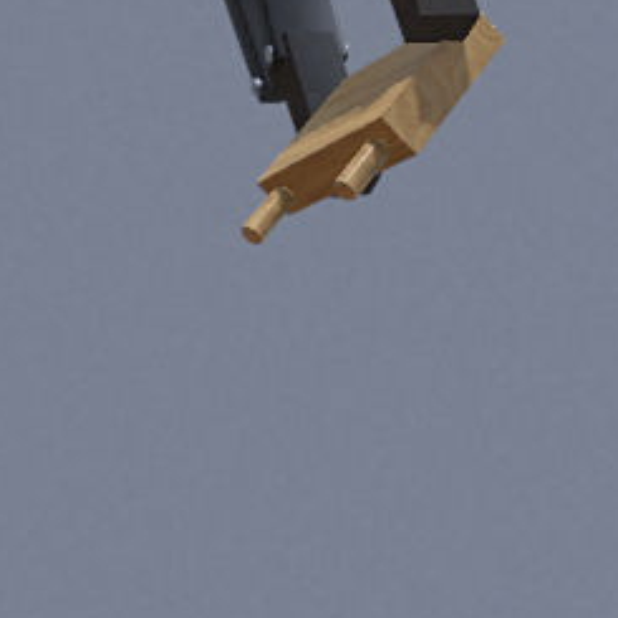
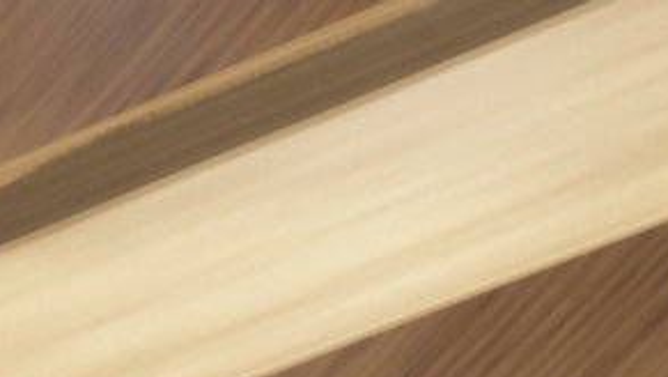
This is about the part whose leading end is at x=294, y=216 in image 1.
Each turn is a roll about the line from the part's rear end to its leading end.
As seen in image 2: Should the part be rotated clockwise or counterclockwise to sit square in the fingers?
clockwise
